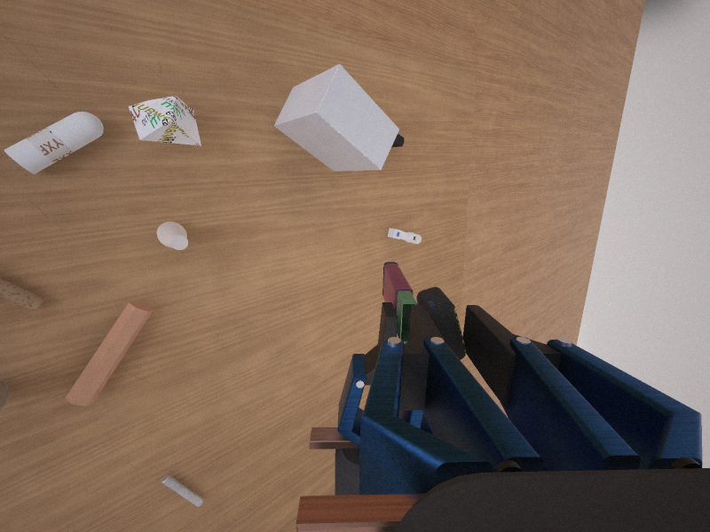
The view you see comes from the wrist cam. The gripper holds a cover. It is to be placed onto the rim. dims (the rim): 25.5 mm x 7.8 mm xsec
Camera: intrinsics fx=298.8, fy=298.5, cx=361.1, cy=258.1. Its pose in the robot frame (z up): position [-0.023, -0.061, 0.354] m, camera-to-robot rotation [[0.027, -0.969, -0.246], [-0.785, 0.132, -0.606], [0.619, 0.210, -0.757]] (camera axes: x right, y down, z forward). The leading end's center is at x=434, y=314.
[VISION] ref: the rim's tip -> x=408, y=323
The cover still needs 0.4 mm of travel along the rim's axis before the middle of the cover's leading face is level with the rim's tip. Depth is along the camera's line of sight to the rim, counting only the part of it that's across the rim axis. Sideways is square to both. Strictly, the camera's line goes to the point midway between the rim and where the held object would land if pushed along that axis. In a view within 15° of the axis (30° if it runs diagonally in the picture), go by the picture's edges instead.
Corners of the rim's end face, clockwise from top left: x=402, y=301, x=416, y=301, x=413, y=344, x=399, y=344
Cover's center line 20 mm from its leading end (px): x=446, y=333
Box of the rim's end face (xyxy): [399, 301, 416, 344]
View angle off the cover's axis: 29 deg
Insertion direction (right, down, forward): [-0.04, -0.25, 0.97]
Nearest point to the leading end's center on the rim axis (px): x=408, y=323
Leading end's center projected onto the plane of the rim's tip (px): x=434, y=314
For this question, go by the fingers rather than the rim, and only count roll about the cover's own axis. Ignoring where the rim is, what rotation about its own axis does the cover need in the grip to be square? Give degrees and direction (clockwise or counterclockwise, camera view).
19° clockwise
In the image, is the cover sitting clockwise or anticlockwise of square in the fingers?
anticlockwise
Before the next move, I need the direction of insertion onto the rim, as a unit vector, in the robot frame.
[0.00, -0.59, -0.81]
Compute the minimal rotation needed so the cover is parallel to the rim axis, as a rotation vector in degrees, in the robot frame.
[0, 0, 0]
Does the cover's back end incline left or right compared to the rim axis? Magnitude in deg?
0 deg
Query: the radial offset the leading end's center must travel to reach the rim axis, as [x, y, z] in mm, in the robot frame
[-5.2, 11.2, -8.2]
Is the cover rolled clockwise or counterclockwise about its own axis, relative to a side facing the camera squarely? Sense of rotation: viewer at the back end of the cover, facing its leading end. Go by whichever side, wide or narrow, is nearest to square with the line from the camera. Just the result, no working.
Clockwise
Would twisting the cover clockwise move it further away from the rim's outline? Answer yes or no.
No
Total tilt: 0 deg
